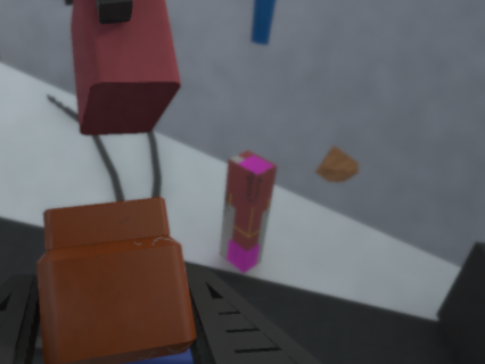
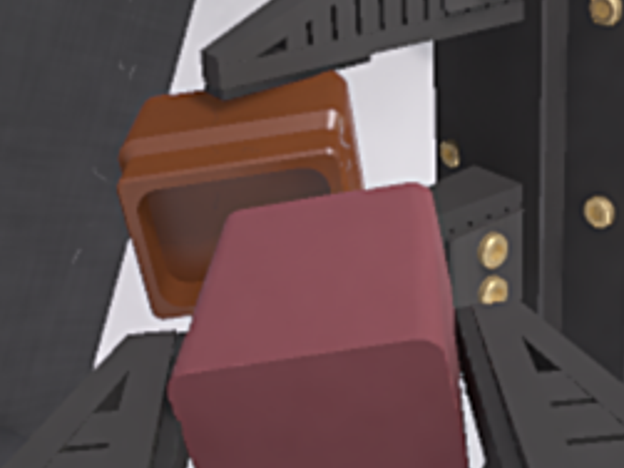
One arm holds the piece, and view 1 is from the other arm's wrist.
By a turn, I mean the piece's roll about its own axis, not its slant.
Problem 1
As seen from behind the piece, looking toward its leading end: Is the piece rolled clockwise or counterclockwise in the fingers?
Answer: counterclockwise
